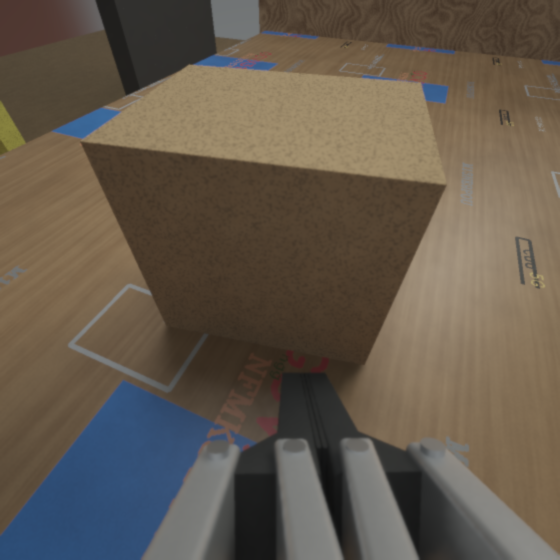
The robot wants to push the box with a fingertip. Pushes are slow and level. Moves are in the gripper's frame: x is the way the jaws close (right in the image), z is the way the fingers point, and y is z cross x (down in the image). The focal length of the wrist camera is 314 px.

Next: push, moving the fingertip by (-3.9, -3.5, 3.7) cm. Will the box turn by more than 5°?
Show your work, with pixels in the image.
The push goes from (303, 398) to (212, 287).
In the image, it goes mostly up.
The center of mass is at (278, 218). Projected to the push's height, it's at (278, 261).
The push's line passes left of the center of mass.
Pushing up, left of the center of mass, turns it clockwise.
Answer: Yes.

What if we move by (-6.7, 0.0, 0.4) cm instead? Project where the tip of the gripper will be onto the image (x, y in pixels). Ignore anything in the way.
(117, 395)

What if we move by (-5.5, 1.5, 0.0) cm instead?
(147, 440)

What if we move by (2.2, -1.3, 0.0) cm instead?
(366, 363)

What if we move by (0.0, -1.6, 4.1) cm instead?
(295, 327)

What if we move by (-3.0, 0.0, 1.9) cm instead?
(225, 377)
